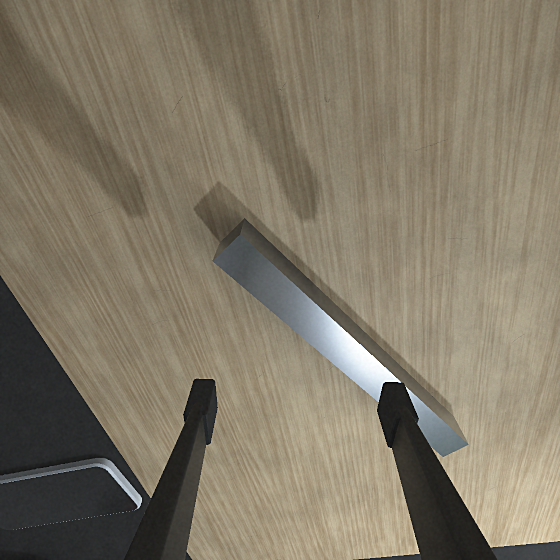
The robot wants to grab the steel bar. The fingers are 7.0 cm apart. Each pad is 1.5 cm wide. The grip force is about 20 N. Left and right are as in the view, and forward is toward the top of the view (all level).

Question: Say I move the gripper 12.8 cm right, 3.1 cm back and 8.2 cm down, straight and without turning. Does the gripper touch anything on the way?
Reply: Yes

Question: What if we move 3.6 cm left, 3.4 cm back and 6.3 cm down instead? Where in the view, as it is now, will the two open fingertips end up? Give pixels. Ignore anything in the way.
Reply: (180, 354) and (290, 356)

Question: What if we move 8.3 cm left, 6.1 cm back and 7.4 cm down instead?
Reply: (124, 373) and (224, 374)

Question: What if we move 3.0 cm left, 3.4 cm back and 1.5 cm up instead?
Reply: (150, 473) and (309, 476)

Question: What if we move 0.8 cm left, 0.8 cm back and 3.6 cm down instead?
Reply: (214, 351) and (345, 353)

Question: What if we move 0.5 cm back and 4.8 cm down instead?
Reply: (231, 333) and (356, 335)

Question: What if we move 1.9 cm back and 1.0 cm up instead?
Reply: (216, 442) and (379, 444)

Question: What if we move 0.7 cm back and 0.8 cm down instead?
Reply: (221, 390) and (372, 393)
